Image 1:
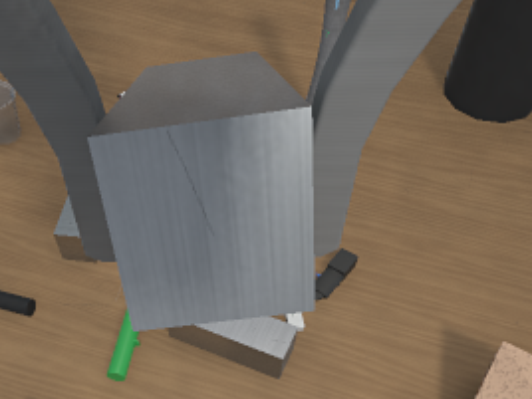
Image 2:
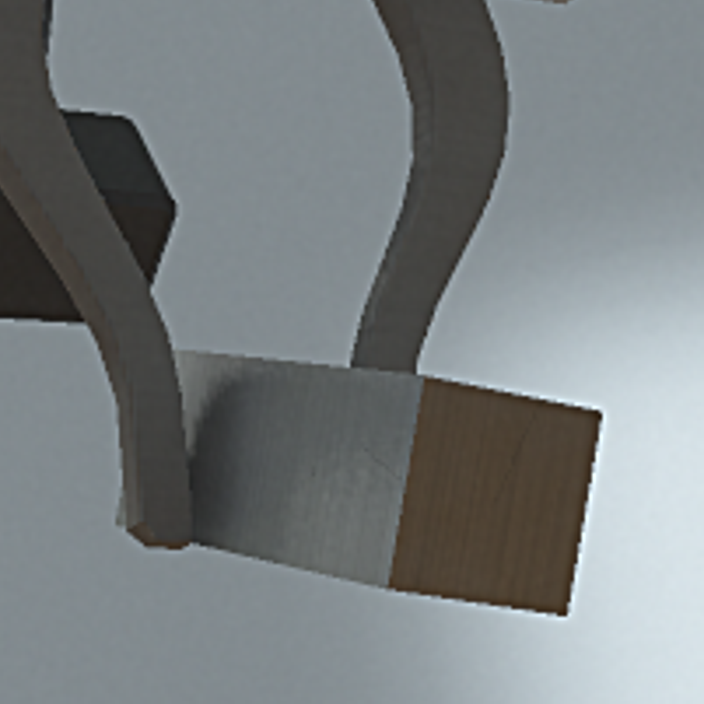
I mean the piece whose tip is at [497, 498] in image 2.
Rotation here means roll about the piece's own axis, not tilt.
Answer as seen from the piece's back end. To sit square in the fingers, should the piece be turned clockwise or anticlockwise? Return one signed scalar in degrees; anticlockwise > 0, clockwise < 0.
-6
